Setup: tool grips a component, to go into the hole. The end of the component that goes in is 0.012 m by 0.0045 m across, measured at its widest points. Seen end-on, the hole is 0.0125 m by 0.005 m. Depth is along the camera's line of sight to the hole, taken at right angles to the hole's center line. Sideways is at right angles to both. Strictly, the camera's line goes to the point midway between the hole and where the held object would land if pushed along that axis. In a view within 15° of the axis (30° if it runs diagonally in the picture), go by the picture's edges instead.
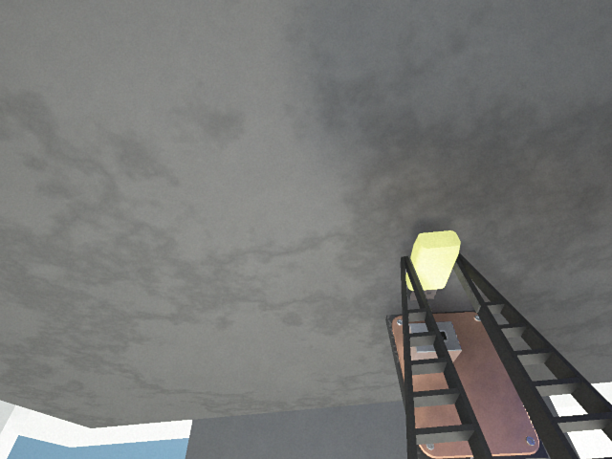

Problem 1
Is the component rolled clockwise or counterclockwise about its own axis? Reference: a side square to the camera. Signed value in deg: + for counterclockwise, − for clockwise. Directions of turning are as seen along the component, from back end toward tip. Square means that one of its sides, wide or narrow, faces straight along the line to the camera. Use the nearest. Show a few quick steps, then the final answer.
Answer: Across its tip, its midline runs from (407, 297) to (432, 294)
Square to the camera, that would run from (407, 291) to (432, 300)
So it's rolled about 31° counterclockwise
=> 31
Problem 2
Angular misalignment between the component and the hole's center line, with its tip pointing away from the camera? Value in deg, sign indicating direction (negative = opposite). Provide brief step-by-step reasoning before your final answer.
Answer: If it were straight, the component would be seen about 34° from end-on
It's seen about 34° from end-on
Its back end leans 34 - 34 = 0°
=> 0
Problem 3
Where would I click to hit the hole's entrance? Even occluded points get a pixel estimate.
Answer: (434, 336)
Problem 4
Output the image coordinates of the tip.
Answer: (420, 295)
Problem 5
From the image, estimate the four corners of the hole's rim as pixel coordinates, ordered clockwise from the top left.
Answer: (422, 332), (444, 331), (447, 339), (425, 341)
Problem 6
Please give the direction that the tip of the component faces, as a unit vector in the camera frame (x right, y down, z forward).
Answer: [0.08, 0.68, 0.73]
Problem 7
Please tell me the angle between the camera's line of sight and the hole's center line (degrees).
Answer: 30
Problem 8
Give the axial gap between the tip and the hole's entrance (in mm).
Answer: 39.0
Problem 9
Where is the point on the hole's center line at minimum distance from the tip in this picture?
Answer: (453, 300)
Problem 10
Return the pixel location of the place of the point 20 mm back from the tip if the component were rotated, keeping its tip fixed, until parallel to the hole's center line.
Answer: (429, 272)
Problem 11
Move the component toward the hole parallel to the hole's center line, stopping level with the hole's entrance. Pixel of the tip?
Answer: (406, 331)
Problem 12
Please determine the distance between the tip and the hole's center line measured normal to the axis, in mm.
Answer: 15.6
